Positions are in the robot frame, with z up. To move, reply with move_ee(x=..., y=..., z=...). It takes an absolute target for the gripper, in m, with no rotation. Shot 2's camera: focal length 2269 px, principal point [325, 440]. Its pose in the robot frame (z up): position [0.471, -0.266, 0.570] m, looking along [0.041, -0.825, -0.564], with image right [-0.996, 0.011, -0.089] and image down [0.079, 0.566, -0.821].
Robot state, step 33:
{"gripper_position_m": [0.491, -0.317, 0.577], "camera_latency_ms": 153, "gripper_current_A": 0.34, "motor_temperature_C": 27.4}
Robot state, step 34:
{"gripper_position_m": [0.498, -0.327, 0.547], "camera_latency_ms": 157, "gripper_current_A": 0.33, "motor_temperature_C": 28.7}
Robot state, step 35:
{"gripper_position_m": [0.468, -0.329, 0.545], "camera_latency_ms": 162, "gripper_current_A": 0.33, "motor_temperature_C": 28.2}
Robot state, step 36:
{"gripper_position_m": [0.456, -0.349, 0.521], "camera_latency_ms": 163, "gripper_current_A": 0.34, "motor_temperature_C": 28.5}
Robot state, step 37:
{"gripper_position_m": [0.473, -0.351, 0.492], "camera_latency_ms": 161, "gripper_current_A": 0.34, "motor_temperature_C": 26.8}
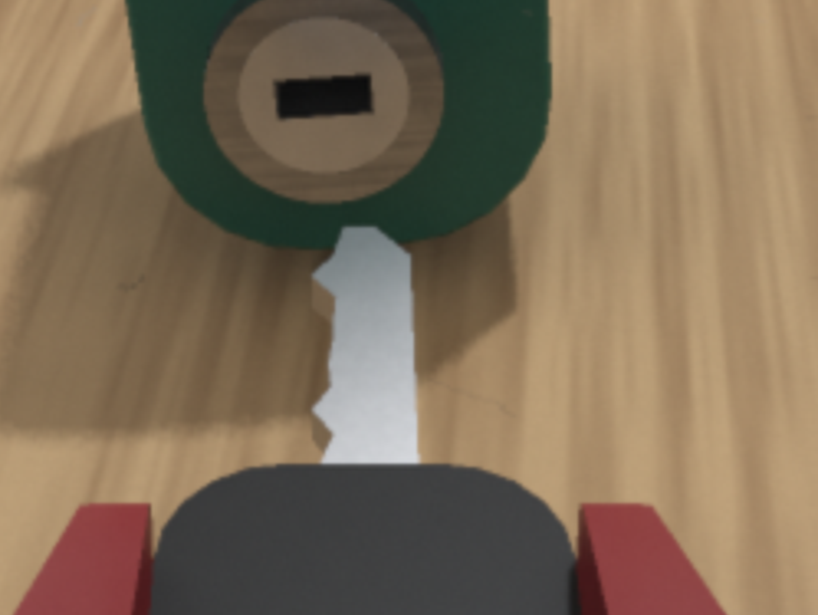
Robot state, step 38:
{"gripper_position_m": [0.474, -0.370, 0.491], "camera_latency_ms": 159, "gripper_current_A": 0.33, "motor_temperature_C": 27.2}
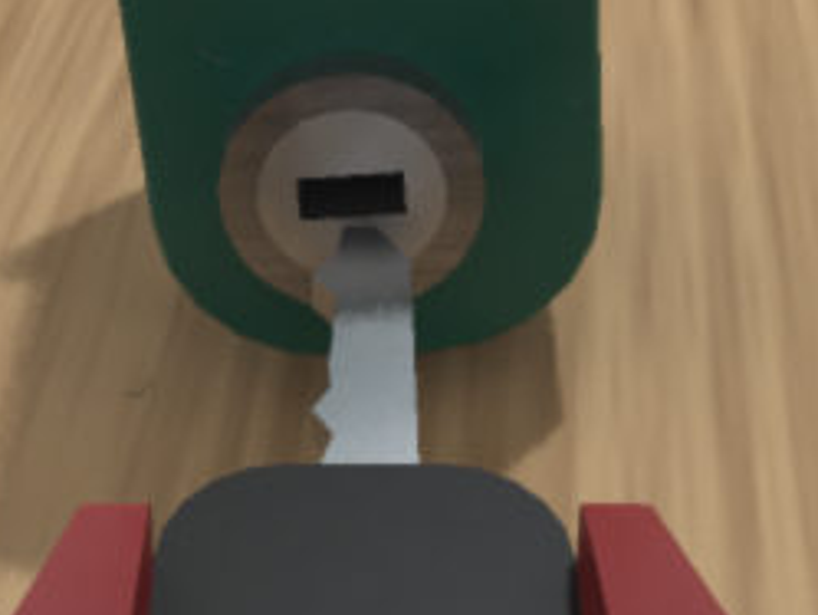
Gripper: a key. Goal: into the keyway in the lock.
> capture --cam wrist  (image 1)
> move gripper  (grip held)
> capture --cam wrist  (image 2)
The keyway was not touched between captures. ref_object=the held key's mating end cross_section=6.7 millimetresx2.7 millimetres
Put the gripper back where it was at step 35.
move_ee(x=0.468, y=-0.329, z=0.545)
